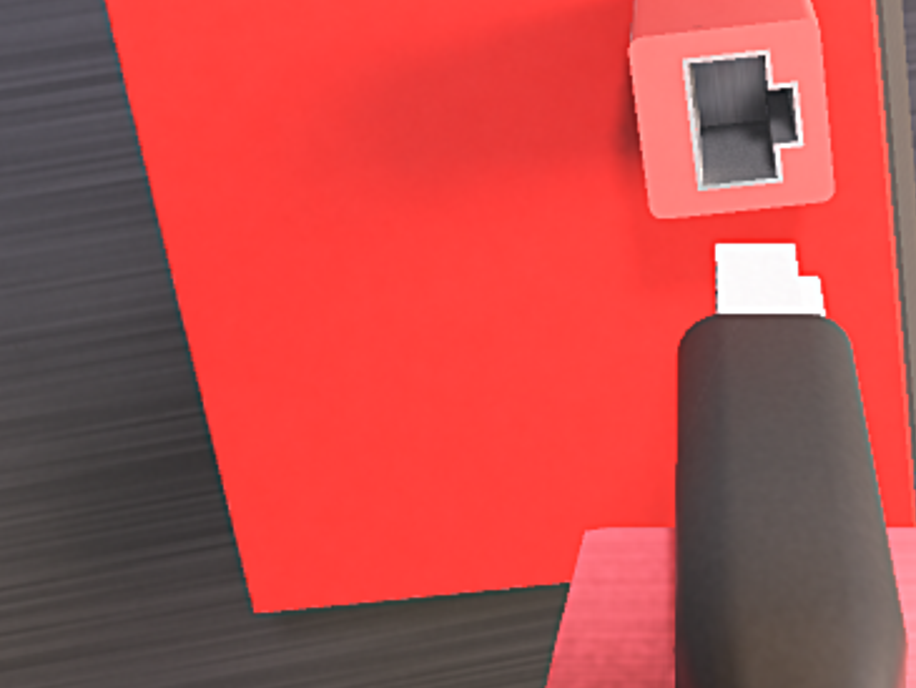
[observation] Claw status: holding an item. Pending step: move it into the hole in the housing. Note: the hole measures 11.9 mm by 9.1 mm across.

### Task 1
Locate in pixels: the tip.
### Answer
(753, 300)

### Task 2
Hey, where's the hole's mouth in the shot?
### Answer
(733, 121)

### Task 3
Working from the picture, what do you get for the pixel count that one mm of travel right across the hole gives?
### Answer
11.0

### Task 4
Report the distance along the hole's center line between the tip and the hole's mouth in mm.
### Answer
9.4 mm

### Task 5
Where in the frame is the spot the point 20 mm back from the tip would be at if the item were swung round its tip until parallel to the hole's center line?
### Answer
(767, 430)

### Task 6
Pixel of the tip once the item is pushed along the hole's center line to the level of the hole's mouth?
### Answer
(748, 252)

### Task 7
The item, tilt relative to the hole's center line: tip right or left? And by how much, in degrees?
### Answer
1° right

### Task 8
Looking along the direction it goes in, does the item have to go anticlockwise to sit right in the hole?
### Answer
Yes

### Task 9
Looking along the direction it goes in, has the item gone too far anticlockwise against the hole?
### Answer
No

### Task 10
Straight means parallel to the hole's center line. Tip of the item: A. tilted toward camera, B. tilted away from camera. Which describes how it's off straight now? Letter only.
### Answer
A

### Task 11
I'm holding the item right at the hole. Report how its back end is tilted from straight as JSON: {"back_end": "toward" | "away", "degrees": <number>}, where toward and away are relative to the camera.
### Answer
{"back_end": "away", "degrees": 5}

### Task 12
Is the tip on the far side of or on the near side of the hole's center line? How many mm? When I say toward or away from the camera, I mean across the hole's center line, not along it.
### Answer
13.2 mm to the far side

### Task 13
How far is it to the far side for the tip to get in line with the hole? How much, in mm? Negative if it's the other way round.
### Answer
-13.2

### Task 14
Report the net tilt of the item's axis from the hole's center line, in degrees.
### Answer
5
